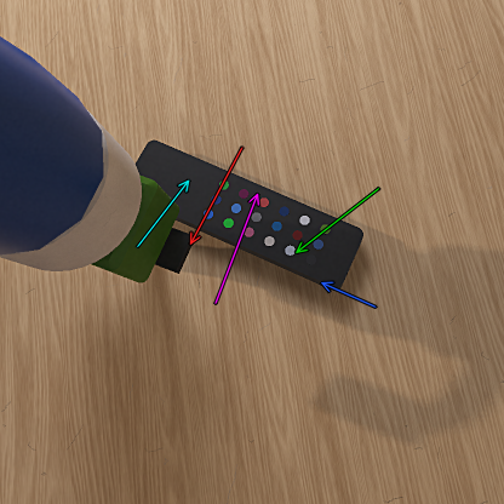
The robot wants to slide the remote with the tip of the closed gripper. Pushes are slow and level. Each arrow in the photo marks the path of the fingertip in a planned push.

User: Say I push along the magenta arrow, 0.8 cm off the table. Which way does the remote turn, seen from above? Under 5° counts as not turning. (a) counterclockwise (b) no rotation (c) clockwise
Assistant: a
